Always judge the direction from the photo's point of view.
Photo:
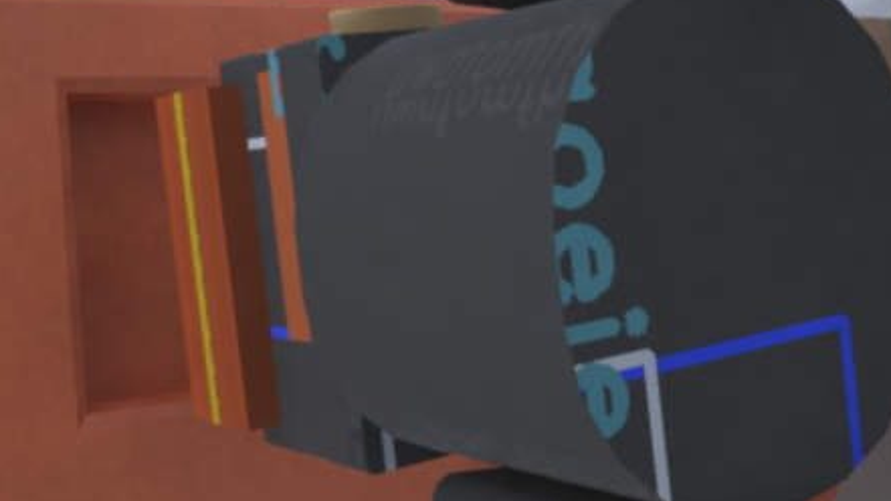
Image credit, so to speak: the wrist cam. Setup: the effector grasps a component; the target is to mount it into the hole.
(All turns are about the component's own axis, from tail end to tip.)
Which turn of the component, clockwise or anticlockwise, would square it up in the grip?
Clockwise
